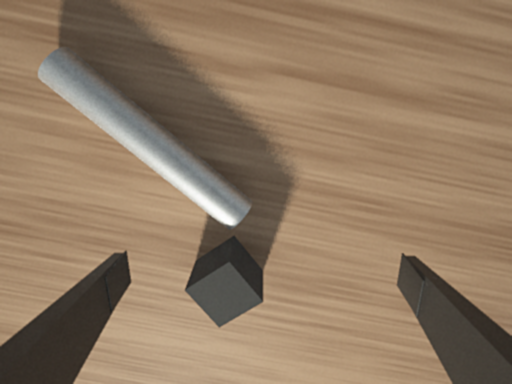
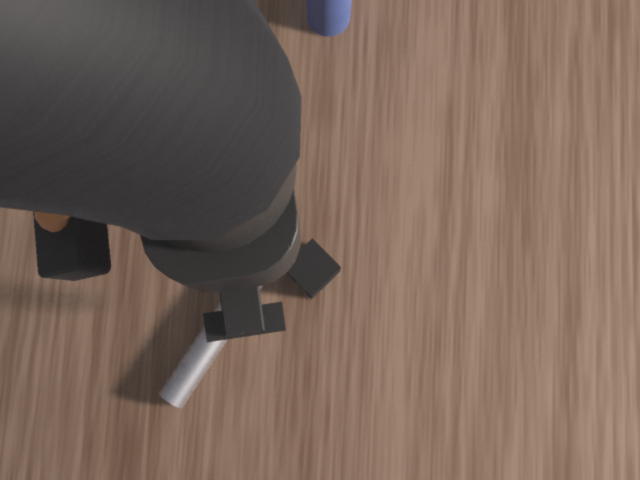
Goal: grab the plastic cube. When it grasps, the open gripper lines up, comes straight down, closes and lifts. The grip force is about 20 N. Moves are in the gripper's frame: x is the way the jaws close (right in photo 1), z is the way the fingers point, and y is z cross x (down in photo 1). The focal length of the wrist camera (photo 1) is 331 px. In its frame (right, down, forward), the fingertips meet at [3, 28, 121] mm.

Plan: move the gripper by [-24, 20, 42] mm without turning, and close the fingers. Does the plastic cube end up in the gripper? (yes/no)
no
